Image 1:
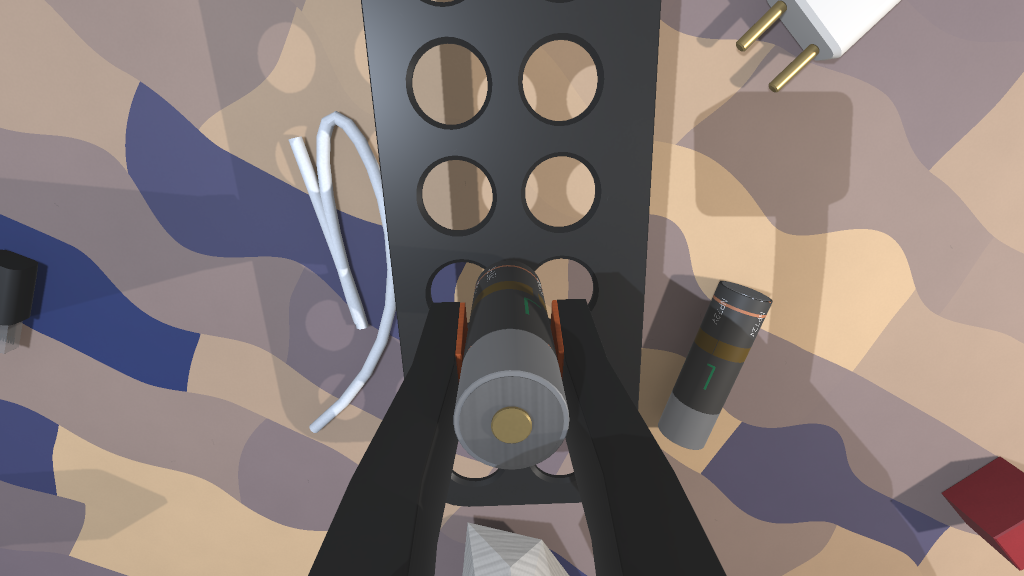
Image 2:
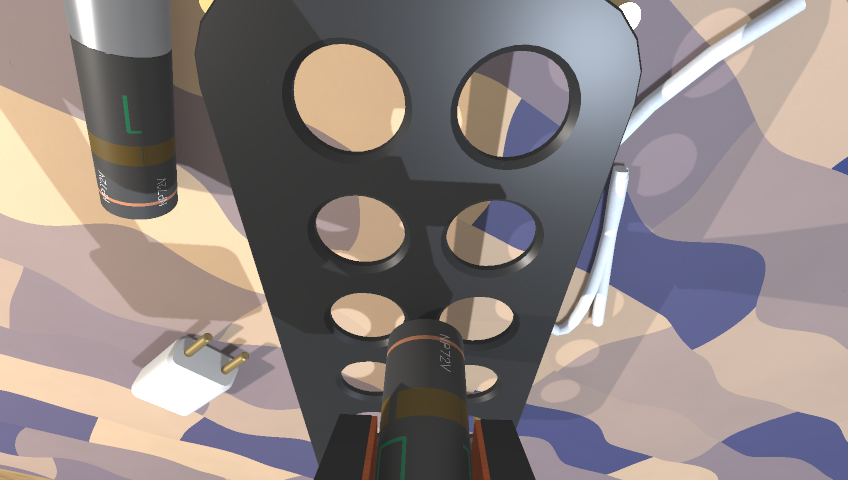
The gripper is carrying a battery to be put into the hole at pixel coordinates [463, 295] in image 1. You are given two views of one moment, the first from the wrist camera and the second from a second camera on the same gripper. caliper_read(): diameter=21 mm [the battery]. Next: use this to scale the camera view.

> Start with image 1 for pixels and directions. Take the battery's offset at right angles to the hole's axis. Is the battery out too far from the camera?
No

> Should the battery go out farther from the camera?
Yes

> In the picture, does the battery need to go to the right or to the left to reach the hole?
It needs to go to the left.
